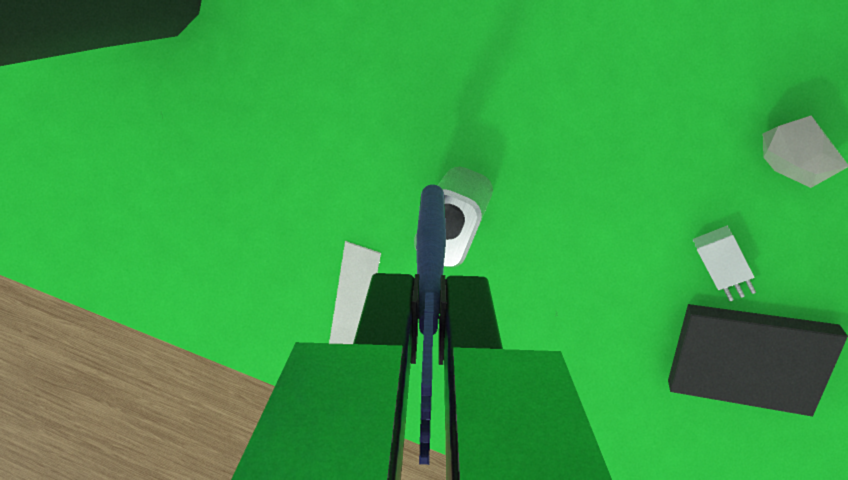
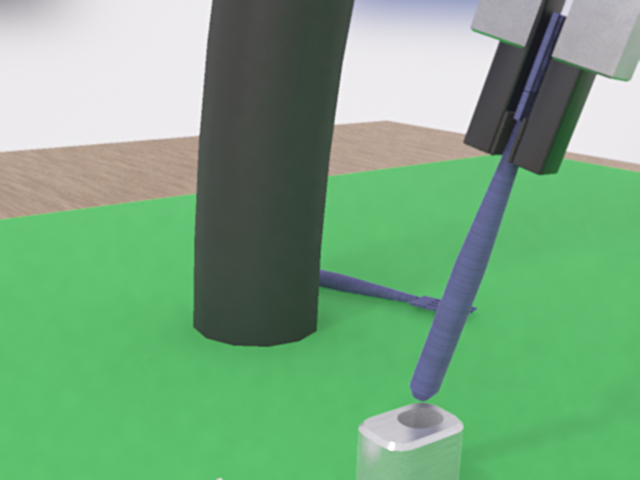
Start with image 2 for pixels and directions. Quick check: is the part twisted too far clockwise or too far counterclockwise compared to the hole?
counterclockwise
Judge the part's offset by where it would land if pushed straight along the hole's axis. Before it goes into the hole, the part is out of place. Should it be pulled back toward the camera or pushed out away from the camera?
Pulled back
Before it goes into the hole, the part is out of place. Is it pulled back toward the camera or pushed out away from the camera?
Pushed out
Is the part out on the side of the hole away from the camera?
Yes
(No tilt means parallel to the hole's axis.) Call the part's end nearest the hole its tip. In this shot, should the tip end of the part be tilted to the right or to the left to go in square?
It should be tilted to the right.
